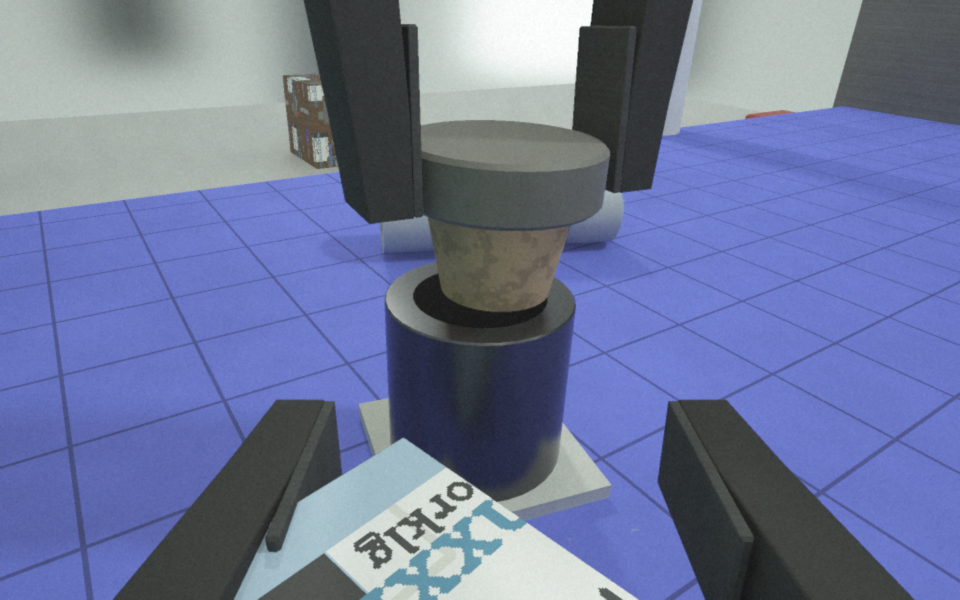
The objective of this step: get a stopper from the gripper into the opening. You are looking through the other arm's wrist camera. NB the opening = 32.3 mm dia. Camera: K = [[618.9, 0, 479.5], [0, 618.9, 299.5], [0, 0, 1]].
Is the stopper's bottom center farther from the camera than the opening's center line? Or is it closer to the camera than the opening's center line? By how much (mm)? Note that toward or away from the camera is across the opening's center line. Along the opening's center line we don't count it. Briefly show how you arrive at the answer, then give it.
Bottom at x=494, y=286, opening at x=480, y=295
Gap along the axis ≈ 3.5 mm
Pushed straight in, it lands at x=494, y=300
Its miss has a component of 4.3 px closer to the camera
Scale that way ≈ 1.88 px/mm
Offset = 4.3 / 1.88 = 2.3 mm
So: Closer, 2.3 mm
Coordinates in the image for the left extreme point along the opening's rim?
x=413, y=292
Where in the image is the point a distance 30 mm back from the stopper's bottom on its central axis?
x=502, y=159
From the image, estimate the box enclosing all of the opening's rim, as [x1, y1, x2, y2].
[413, 267, 547, 328]
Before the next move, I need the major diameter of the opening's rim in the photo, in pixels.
134 px
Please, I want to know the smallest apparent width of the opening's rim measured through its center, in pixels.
60 px
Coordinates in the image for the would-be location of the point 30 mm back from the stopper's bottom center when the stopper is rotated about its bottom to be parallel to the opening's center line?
x=501, y=159
